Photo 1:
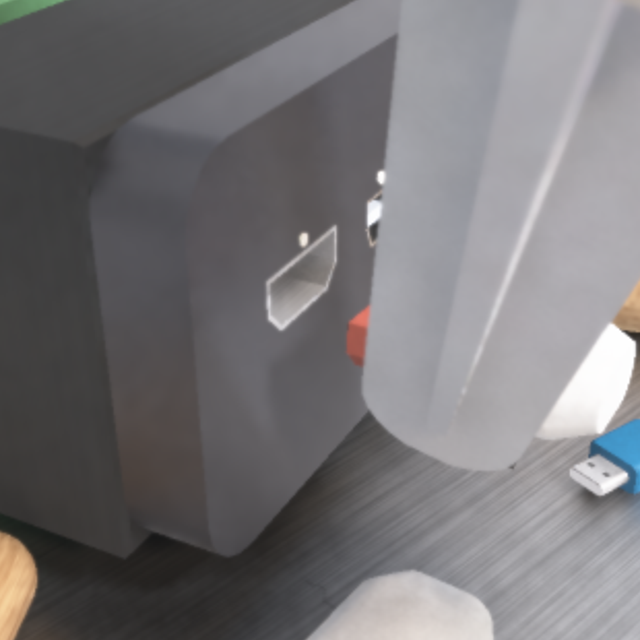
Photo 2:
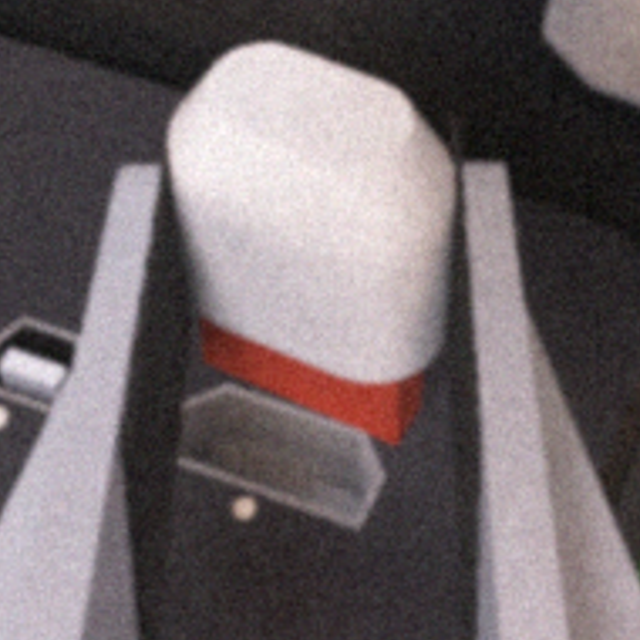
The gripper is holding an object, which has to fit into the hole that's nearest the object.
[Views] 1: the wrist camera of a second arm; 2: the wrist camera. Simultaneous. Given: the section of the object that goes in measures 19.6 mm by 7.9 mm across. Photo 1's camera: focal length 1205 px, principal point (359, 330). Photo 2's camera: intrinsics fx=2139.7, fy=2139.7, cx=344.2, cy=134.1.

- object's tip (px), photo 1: (376, 321)
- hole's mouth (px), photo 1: (303, 281)
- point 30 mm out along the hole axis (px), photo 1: (486, 325)
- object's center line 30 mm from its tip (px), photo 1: (574, 375)
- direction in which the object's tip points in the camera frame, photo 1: [-0.89, -0.25, 0.38]
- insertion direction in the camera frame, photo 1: [-0.89, -0.23, 0.39]
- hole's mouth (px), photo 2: (275, 449)
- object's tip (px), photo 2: (320, 372)
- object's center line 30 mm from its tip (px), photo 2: (310, 154)
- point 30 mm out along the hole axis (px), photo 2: (257, 261)
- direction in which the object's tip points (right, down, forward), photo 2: [0.02, 0.66, 0.75]
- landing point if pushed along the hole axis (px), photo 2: (325, 458)
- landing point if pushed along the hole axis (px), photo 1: (288, 299)

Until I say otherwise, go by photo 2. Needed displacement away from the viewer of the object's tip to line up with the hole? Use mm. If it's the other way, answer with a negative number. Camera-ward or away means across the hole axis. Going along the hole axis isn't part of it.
1.5

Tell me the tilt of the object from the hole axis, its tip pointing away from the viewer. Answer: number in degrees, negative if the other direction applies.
-1

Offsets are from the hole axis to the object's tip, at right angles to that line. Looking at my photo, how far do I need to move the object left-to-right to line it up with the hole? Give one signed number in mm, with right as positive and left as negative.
-4.7 mm

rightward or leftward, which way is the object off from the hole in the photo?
rightward

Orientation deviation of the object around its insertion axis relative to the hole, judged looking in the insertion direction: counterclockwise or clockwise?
clockwise

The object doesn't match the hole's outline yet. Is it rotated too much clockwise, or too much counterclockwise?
It's rotated too much clockwise.

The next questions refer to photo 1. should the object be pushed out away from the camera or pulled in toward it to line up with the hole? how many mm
pushed out away from the camera, 3.7 mm
